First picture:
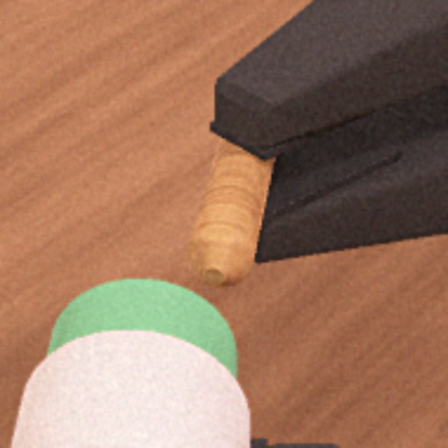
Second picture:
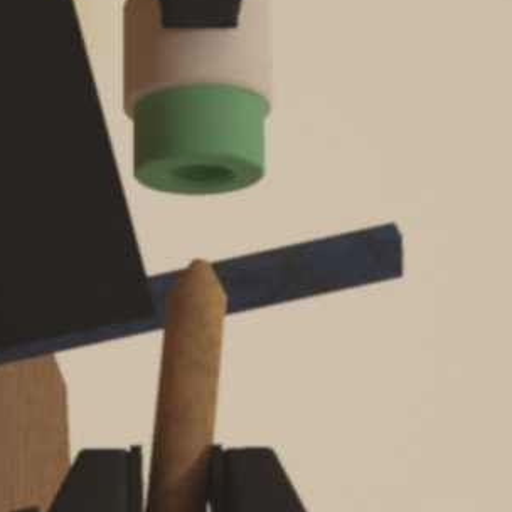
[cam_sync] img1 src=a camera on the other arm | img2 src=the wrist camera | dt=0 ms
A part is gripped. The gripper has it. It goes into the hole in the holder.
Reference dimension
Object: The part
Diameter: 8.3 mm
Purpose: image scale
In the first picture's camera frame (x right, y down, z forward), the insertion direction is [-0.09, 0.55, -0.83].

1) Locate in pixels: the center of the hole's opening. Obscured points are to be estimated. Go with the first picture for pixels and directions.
(143, 351)
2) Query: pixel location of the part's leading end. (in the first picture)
(214, 277)
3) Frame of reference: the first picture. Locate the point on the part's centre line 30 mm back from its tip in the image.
(241, 172)
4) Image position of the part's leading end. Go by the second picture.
(200, 261)
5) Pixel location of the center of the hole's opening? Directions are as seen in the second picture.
(199, 176)
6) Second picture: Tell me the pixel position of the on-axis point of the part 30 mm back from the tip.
(179, 472)
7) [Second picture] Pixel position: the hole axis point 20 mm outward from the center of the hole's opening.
(201, 305)
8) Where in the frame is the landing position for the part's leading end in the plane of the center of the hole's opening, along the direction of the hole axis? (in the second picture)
(198, 161)
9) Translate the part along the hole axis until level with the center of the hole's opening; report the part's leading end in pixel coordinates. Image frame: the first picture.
(209, 357)
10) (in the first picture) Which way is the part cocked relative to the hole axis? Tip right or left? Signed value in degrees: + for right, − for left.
-6
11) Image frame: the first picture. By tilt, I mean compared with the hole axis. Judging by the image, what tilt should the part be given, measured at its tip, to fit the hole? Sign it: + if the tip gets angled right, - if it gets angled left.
6°
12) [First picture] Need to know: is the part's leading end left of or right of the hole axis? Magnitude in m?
Right, 0.0072 m
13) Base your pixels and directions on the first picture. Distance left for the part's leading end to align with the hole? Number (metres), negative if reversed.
0.0072
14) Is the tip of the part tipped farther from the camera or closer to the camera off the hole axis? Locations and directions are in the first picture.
Closer
